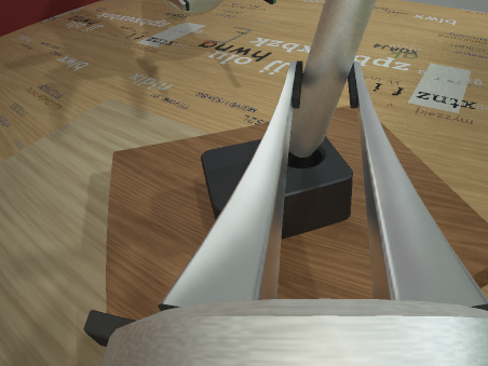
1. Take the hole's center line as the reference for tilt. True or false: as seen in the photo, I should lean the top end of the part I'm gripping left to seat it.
True
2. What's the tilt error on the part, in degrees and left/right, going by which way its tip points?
15° left
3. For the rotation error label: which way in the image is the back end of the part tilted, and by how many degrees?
Right, 15°
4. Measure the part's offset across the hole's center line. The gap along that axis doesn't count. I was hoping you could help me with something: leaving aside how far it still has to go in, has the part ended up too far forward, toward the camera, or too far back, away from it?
forward
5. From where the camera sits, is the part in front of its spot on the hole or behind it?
in front
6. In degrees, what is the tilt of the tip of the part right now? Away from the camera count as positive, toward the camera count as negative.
+11°
